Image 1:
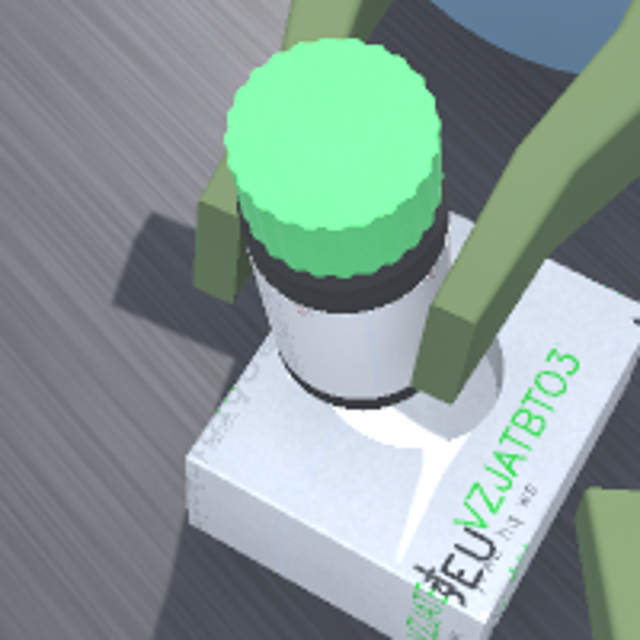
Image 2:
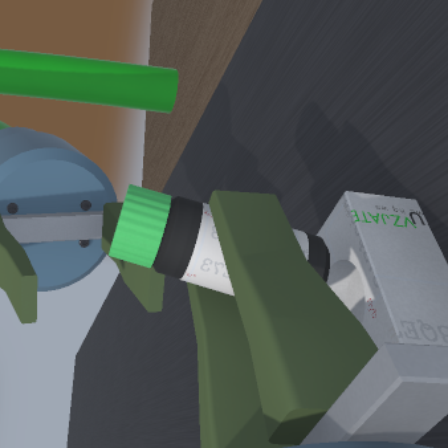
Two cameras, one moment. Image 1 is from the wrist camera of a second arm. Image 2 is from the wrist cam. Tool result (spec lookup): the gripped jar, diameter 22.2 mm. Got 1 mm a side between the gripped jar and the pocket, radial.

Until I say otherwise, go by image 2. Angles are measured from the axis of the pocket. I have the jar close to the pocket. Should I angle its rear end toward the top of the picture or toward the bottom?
Bottom
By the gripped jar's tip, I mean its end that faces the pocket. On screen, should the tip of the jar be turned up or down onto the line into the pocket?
up
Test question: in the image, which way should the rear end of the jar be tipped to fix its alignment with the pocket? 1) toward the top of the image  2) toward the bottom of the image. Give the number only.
2
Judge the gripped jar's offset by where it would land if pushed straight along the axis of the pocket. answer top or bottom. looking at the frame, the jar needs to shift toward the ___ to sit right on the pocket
bottom
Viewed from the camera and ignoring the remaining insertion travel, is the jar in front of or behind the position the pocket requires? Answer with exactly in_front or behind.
in_front
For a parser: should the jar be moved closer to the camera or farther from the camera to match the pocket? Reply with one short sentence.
It should be moved farther from the camera.
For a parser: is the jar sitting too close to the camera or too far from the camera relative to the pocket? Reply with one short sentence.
It is too close to the camera.
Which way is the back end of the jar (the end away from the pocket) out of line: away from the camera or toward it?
Away from the camera
